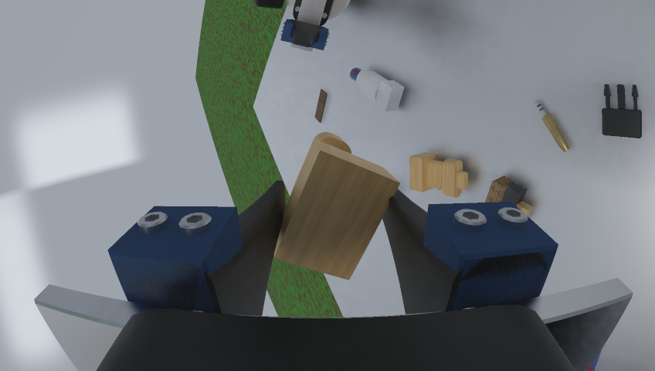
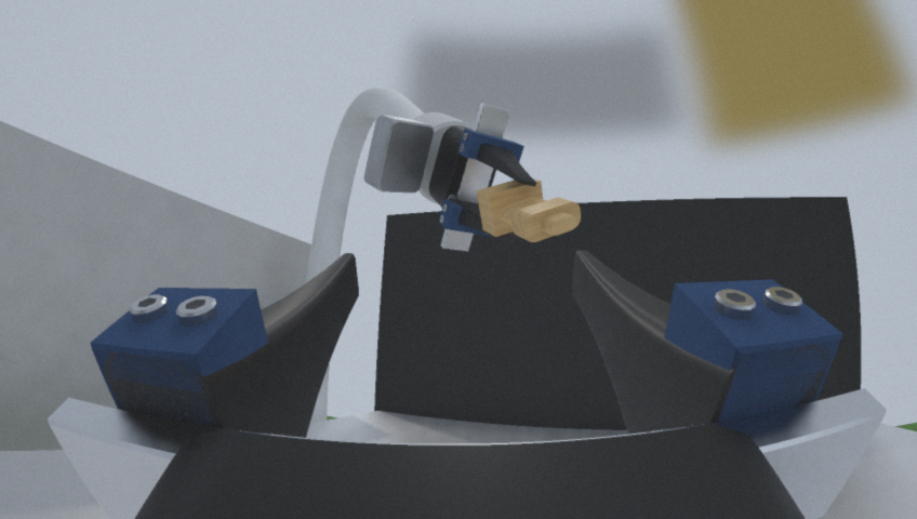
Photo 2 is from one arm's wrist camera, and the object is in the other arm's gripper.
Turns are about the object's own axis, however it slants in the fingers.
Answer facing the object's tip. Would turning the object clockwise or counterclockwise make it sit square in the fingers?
clockwise
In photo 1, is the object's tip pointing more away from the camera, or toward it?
away
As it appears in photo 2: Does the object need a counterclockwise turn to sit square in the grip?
no
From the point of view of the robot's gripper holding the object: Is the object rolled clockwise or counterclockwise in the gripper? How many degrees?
25° clockwise
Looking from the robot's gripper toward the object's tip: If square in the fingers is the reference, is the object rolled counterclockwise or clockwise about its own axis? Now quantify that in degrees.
25° clockwise
